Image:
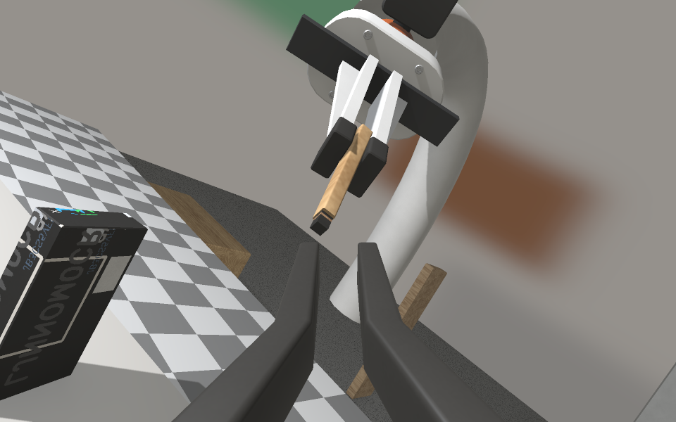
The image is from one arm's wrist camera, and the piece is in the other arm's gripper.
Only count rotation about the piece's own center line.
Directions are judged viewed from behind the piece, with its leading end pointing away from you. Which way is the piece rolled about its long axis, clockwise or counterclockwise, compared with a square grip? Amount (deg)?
counterclockwise, 9°
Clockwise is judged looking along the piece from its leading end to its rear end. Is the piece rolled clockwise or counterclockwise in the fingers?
clockwise
